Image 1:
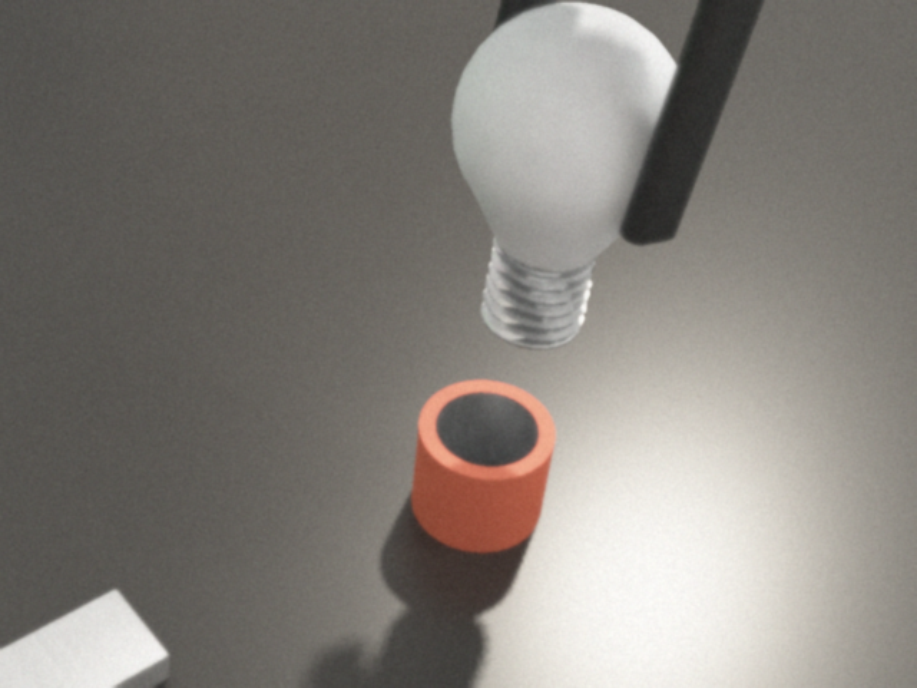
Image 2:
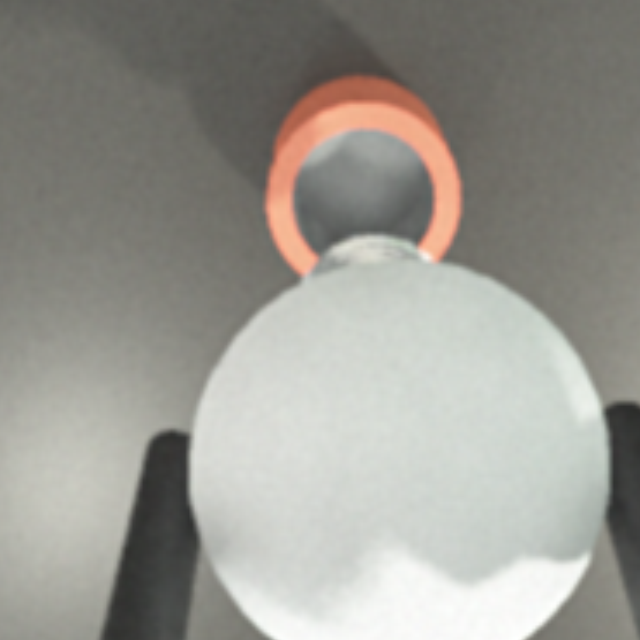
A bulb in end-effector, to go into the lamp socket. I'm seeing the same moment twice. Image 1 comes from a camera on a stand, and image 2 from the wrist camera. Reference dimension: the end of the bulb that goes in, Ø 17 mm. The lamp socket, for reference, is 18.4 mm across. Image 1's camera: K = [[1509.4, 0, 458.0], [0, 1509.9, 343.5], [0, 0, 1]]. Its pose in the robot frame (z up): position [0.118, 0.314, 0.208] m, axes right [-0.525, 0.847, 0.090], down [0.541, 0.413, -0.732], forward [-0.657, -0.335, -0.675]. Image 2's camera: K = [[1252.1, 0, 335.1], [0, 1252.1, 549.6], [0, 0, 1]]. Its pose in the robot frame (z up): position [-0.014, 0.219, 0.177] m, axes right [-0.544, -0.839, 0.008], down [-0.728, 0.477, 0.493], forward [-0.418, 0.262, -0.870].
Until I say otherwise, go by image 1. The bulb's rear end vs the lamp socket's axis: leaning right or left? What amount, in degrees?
2 deg right
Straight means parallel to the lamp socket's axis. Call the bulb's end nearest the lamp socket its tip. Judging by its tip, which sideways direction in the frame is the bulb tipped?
Left
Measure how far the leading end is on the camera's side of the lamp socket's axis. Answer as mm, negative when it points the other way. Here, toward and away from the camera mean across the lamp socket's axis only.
-3
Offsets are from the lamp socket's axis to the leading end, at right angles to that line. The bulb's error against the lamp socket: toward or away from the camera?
Away
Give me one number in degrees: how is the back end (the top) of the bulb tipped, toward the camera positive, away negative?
-3°
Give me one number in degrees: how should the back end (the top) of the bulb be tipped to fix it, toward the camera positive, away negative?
+3°
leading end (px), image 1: (530, 319)
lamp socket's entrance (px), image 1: (487, 428)
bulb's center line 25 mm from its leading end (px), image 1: (555, 195)
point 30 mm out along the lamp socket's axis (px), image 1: (506, 299)
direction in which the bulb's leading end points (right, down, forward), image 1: [-0.12, 0.76, 0.64]
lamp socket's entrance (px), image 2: (363, 202)
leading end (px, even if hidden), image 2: (371, 305)
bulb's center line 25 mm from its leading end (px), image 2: (387, 404)
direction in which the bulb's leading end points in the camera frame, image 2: [-0.04, -0.54, 0.84]
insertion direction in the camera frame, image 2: [-0.01, -0.49, 0.87]
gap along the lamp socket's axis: 24 mm
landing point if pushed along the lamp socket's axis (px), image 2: (365, 245)
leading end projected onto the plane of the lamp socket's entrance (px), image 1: (514, 419)
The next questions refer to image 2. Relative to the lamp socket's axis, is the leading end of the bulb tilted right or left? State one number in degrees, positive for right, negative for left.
-1
